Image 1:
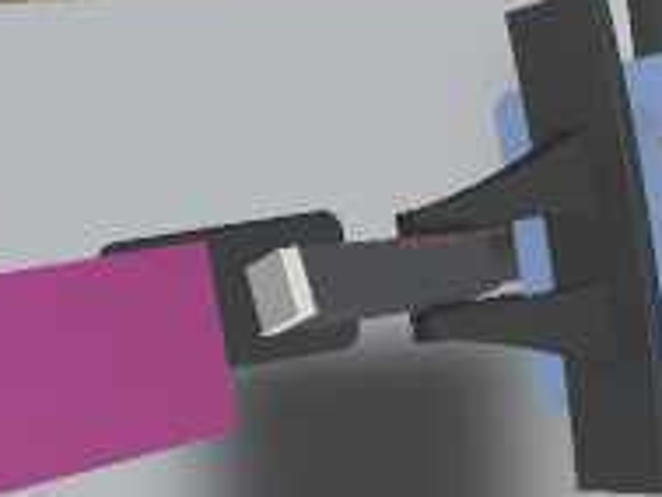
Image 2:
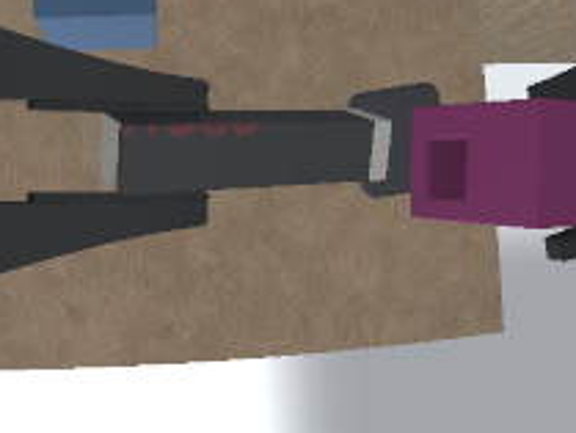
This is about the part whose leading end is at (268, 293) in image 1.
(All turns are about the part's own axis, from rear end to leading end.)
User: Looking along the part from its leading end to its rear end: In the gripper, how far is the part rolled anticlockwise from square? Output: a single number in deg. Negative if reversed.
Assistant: +13
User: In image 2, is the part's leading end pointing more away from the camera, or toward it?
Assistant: Away
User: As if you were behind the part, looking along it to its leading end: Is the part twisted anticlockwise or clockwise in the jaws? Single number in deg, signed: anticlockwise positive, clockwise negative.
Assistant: -13
